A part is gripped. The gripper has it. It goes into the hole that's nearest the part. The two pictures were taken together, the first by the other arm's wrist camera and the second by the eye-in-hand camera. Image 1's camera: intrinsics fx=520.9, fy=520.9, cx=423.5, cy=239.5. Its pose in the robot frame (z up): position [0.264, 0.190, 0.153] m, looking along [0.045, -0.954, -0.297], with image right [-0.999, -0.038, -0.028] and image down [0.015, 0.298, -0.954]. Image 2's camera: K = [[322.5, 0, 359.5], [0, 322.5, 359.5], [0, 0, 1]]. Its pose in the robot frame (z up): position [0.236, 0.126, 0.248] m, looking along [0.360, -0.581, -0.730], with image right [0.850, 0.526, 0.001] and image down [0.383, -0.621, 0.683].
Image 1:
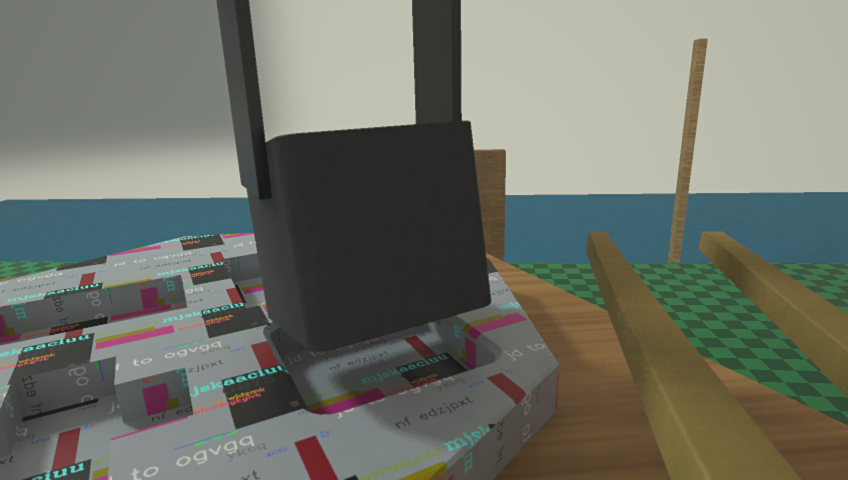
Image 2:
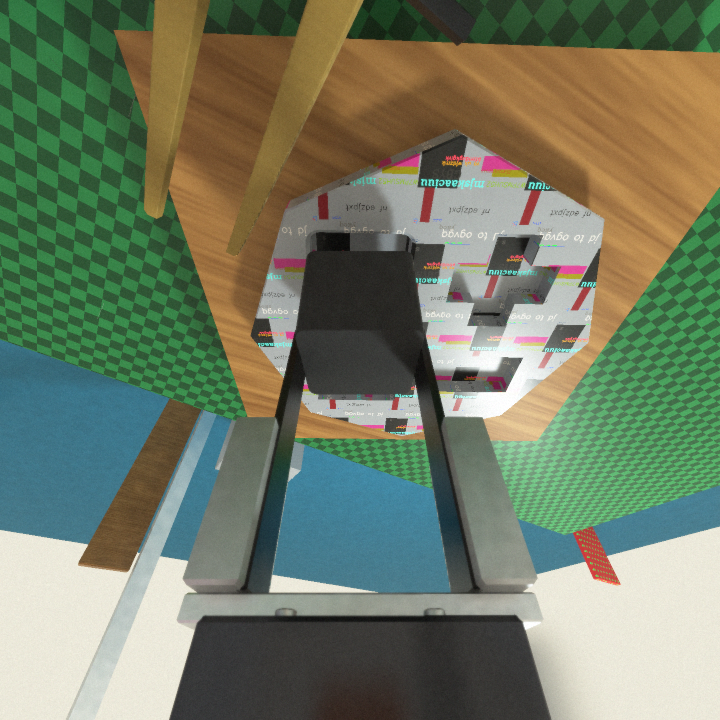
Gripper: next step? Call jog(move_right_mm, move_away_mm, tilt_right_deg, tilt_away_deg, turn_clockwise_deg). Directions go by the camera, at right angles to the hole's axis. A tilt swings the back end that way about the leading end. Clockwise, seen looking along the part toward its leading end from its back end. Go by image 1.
jog(0.2, -0.5, 5, -11, 2)

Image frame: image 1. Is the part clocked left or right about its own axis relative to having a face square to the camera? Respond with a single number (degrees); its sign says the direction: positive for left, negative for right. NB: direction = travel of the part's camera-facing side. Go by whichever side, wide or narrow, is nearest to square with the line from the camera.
-21
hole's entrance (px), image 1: (376, 339)
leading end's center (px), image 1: (373, 310)
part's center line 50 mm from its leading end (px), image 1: (350, 149)
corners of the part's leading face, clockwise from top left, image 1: (265, 315), (411, 281), (499, 303), (313, 355)
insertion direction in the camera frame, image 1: [0.03, 0.95, 0.30]
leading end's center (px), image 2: (359, 291)
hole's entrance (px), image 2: (359, 281)
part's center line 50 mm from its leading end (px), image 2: (359, 362)
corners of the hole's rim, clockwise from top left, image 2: (308, 233), (413, 236), (401, 321), (315, 319)
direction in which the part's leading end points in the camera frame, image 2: [0.00, -0.82, 0.57]
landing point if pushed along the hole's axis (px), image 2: (359, 282)
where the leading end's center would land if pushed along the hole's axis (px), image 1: (375, 338)

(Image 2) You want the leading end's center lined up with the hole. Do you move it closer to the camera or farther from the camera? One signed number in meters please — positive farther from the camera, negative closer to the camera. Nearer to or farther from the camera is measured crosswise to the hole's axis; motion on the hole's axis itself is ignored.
-0.0006
